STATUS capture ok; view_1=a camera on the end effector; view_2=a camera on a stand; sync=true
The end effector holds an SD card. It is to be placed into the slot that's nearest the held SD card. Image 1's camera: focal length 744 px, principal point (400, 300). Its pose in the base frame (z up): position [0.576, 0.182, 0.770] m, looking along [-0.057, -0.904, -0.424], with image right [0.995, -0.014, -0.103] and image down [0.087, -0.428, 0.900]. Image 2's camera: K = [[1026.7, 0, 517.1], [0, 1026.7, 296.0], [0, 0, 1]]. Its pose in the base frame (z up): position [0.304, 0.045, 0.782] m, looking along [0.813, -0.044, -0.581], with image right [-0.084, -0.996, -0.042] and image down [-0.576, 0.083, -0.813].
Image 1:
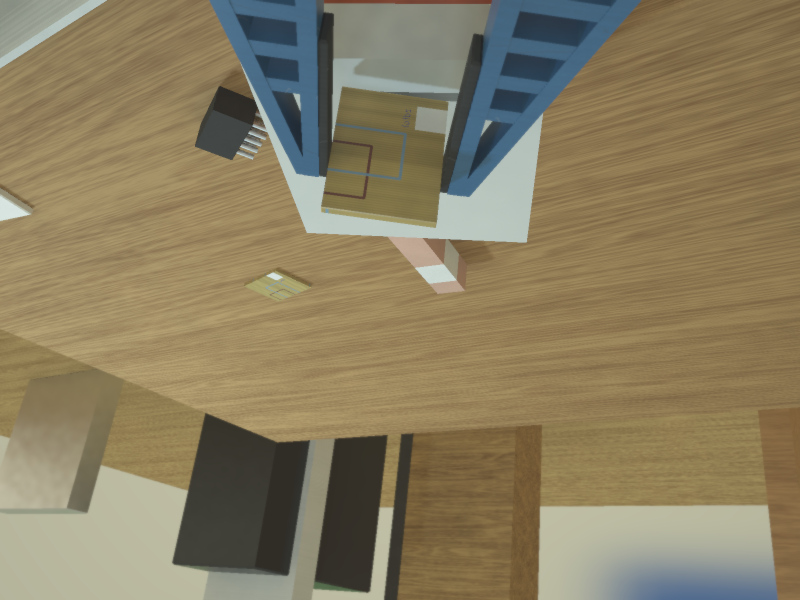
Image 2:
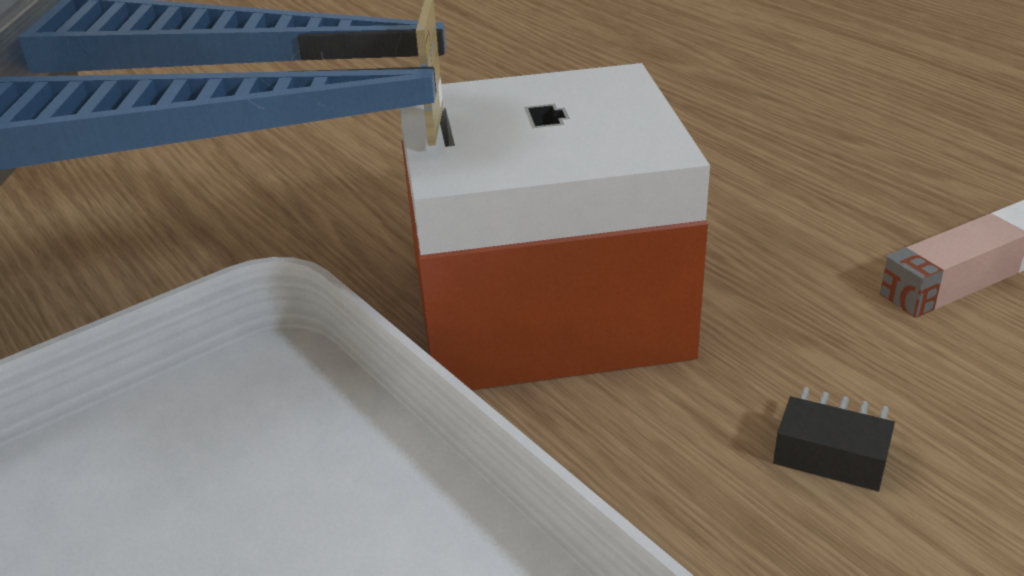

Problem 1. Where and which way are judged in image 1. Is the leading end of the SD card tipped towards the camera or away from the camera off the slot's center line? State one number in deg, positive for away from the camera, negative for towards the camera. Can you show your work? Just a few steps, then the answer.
If it were straight, the SD card would be seen about 50° from end-on
It's seen about 50° from end-on
Its tail end leans 50 - 50 = 0°
Answer: 0

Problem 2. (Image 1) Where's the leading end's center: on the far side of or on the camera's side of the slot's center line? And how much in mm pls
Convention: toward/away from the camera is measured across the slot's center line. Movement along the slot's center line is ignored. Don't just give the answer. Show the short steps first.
Image 1: leading end at (395, 96), slot at (416, 96)
Image 2: leading end at (435, 125), slot at (445, 126)
Let g be the gap along the axis, d the offset away from image 1's camera, and s the offset to the right in image 1
s ≈ -4.7 mm
In image 1 it looks 0.6 mm out along the axis: 0.76 g + 0.65 d + 0.01 s = 0.6
In image 2 it looks -2.6 mm across the axis (right is positive): 0.99 d + 0.11 s = -2.6
Solving: g = 2.7 mm, d = -2.1 mm
Answer: camera's side, 2.1 mm

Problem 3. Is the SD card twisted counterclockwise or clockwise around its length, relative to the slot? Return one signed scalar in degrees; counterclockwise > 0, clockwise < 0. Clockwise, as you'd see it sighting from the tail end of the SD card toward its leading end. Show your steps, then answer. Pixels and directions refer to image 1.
Across its leading end, its midline runs from (342, 88) to (447, 104)
Matched to the slot, that would run from (342, 95) to (448, 97)
So it's rolled about 10° clockwise
Answer: -10

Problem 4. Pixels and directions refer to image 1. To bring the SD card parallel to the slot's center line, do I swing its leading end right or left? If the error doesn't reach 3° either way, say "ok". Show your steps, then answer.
Leading end at (395, 96)
30 mm back along its center line: (379, 209)
If it were straight, that would be at (379, 209)
The difference has a component of 0.0 px right
At about 4.83 px/mm, that's 0.0 / 4.83 = 0.0 mm
Its tail end leans asin(0.0 / 30) = 0° that way
Answer: ok
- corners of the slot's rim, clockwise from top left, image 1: (362, 91), (470, 93), (470, 101), (363, 99)
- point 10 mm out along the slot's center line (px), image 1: (411, 131)
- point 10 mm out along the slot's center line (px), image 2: (442, 93)
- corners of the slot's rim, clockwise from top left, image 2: (436, 108), (445, 107), (455, 145), (445, 147)
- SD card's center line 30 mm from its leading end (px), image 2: (425, 19)
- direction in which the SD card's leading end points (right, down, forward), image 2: [0.04, 0.81, 0.58]
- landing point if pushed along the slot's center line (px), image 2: (436, 134)
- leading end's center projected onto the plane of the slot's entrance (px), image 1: (396, 87)
